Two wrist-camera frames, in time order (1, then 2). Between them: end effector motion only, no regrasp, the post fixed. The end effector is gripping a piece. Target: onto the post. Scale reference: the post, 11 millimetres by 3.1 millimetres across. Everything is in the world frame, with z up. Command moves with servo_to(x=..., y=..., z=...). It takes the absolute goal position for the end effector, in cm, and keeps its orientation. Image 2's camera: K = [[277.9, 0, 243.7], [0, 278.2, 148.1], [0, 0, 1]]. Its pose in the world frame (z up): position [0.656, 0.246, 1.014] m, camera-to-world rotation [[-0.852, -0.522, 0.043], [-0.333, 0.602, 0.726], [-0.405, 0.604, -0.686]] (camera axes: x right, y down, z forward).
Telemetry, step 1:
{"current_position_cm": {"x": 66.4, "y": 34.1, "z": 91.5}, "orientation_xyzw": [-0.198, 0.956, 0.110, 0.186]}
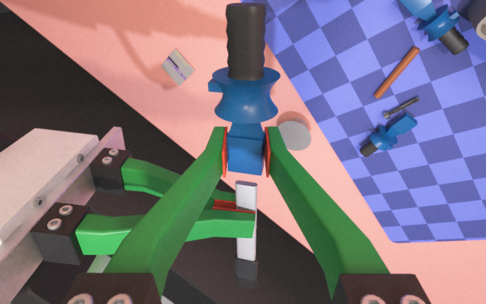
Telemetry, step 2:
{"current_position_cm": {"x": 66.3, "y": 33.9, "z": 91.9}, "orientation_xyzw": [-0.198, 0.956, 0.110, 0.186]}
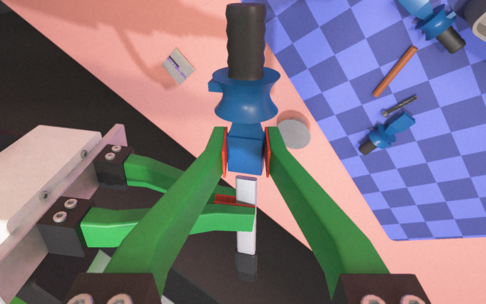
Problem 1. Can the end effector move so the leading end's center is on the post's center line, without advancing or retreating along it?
servo_to(x=66.3, y=33.9, z=91.9)
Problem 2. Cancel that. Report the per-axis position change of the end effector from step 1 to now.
{"x": -0.1, "y": -0.2, "z": 0.4}
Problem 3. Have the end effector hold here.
servo_to(x=66.3, y=33.9, z=91.9)
